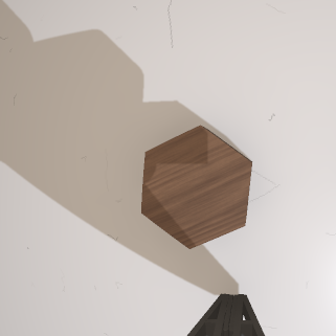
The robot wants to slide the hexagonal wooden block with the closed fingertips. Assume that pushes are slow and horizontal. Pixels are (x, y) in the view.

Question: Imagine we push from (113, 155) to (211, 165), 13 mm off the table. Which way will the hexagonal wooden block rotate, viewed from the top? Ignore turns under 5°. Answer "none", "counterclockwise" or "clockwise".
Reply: clockwise
